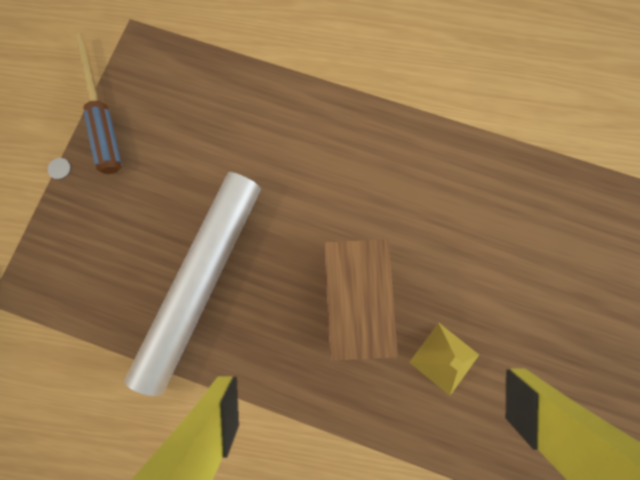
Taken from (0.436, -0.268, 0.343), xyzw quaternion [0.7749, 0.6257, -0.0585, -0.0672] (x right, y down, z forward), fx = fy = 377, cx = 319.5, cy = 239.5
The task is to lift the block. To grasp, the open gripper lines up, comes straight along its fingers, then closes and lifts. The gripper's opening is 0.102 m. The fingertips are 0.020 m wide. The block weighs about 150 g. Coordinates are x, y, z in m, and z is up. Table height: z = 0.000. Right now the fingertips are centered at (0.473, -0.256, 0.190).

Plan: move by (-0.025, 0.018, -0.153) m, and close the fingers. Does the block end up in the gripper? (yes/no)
yes
